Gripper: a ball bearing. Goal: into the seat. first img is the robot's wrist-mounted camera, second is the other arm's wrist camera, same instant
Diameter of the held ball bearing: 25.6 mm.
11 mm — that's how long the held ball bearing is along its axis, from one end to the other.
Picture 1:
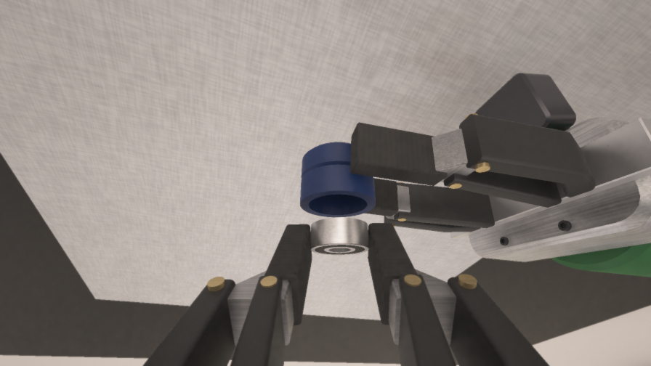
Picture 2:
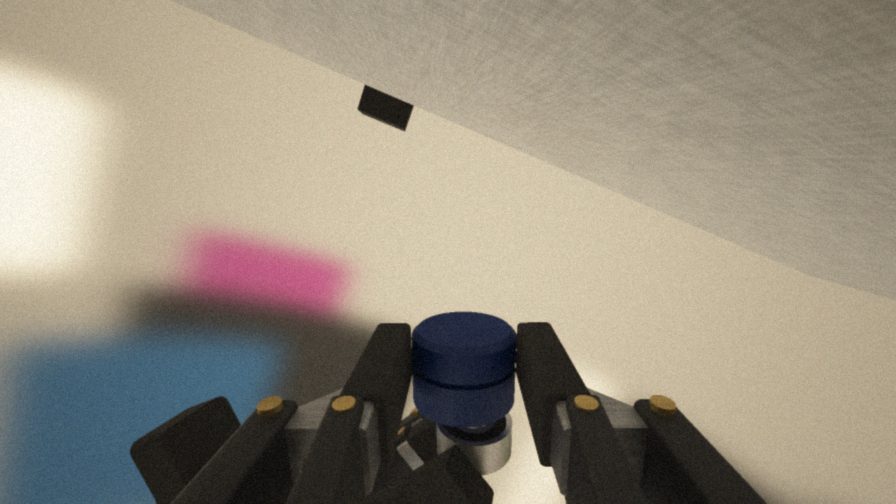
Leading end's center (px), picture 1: [339, 226]
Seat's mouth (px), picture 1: [337, 205]
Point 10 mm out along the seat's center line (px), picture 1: [338, 227]
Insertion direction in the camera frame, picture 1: [-0.01, -0.91, 0.42]
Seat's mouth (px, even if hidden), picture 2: [463, 394]
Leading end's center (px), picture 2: [474, 419]
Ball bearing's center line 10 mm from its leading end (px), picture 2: [474, 445]
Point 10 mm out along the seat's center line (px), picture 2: [463, 420]
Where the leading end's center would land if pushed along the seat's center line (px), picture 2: [474, 396]
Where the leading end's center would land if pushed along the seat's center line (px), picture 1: [338, 208]

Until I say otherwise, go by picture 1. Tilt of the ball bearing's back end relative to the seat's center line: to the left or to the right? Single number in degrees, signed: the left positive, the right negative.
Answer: 0

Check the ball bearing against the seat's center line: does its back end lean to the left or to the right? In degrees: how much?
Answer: 0 degrees

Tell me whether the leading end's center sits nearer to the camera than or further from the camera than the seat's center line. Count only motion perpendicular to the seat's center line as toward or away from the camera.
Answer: Further

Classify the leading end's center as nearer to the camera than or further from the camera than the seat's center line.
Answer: Further
